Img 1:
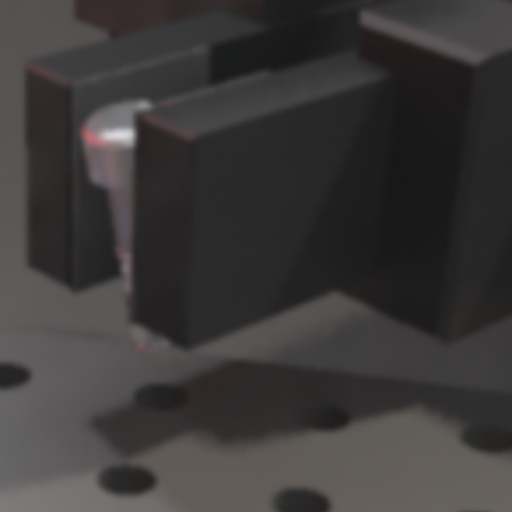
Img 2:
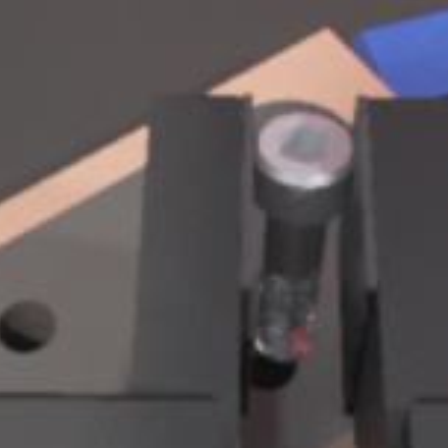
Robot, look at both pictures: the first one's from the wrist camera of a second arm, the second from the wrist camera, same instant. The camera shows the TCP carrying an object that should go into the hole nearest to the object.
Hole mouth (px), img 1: [161, 396]
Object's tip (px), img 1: [158, 338]
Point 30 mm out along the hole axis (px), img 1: [171, 149]
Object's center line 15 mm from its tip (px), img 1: [141, 222]
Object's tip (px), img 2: [283, 339]
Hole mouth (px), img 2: [267, 363]
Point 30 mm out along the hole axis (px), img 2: [274, 205]
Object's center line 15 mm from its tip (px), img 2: [294, 239]
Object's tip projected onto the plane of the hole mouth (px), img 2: [281, 369]
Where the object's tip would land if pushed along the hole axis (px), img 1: [156, 389]
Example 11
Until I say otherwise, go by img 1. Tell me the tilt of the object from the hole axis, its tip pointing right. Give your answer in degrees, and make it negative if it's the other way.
9
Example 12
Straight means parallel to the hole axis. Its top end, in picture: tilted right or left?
left
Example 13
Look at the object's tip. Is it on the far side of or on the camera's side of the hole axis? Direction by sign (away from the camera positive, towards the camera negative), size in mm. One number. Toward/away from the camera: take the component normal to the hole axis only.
2
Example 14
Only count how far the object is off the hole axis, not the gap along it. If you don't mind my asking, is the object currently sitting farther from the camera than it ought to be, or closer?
farther
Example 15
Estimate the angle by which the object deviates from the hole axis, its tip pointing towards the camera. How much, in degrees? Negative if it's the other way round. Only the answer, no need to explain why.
-6
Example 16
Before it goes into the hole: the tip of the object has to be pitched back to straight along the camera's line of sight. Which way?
Toward the lens
